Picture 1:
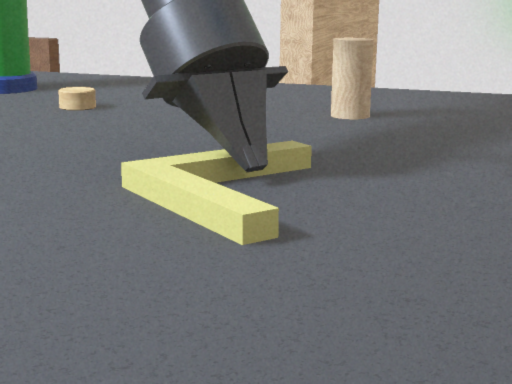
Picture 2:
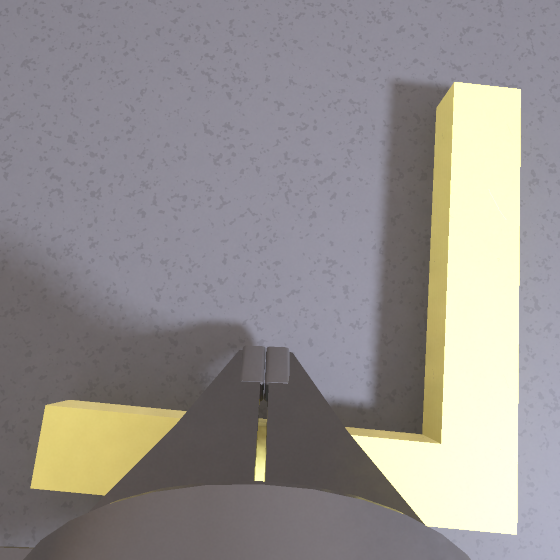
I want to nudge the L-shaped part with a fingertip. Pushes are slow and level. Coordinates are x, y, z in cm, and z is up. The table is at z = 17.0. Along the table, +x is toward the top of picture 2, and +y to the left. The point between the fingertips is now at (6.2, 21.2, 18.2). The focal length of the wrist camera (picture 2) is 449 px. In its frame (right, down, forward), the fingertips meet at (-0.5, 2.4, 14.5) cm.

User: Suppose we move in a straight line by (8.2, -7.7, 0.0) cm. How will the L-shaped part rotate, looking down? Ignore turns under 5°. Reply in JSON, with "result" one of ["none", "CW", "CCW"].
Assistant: {"result": "CW"}

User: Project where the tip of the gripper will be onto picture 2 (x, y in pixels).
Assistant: (481, 124)
